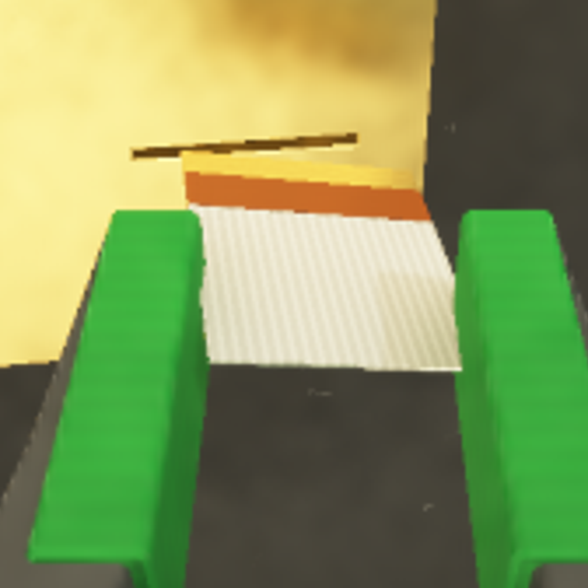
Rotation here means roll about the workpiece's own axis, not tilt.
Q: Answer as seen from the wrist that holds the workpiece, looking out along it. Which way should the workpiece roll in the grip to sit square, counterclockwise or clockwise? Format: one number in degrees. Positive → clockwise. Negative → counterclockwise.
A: -13
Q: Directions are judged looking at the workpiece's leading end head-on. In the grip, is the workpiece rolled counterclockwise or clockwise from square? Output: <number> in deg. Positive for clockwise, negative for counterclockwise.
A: -13
